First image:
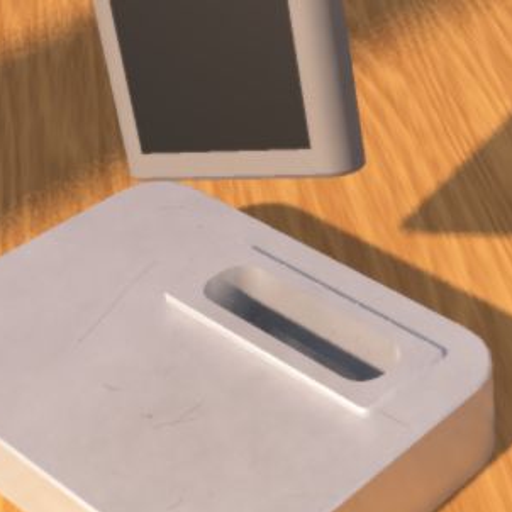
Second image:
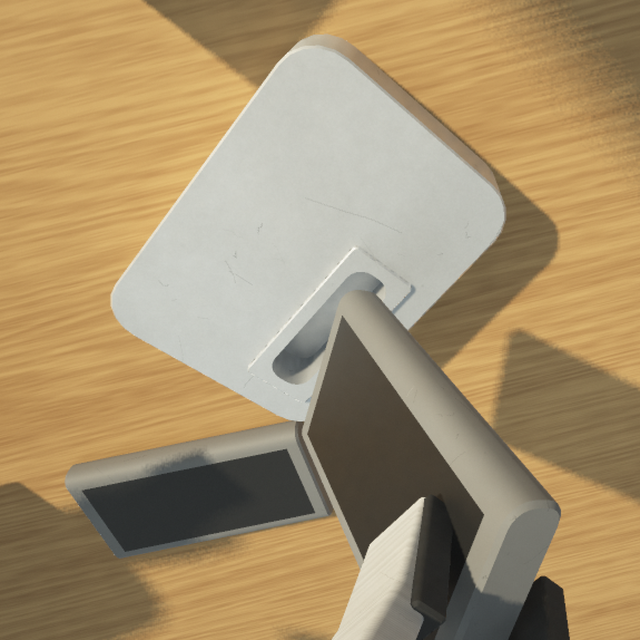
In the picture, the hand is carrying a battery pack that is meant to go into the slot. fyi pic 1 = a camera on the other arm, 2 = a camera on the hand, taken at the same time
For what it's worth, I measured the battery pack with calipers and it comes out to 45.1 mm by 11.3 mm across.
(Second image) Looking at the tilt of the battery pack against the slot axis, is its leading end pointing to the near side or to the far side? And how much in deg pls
Far side, 9°

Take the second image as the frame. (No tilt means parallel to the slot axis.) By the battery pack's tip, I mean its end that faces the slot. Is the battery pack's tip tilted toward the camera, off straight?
No.

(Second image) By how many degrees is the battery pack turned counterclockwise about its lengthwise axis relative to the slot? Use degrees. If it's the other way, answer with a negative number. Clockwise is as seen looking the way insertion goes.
20

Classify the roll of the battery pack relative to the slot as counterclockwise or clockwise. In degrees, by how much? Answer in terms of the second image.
Counterclockwise, 20°

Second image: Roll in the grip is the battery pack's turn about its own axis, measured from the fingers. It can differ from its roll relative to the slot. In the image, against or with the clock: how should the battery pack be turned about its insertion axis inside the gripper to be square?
with the clock

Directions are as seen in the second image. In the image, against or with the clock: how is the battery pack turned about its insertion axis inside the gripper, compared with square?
against the clock

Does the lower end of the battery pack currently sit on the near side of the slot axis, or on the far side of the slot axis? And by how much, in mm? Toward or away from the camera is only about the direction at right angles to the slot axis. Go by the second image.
Near side, 6.9 mm

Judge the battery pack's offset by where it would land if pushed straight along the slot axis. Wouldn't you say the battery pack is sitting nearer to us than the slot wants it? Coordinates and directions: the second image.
Yes
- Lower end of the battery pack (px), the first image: [247, 173]
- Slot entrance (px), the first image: [298, 320]
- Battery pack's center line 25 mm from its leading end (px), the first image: [220, 24]
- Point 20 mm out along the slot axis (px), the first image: [282, 232]
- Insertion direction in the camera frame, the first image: [0.01, 0.71, 0.70]
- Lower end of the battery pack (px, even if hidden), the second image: [340, 368]
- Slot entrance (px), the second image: [327, 330]
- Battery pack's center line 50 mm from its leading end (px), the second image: [412, 487]
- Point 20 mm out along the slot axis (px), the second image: [320, 369]
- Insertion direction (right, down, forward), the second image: [-0.11, -0.51, 0.85]
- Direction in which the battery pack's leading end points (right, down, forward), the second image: [-0.47, -0.41, 0.78]
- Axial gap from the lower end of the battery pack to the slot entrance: 28.2 mm
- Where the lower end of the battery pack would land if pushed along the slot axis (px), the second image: [348, 313]
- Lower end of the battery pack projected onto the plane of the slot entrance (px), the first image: [272, 299]
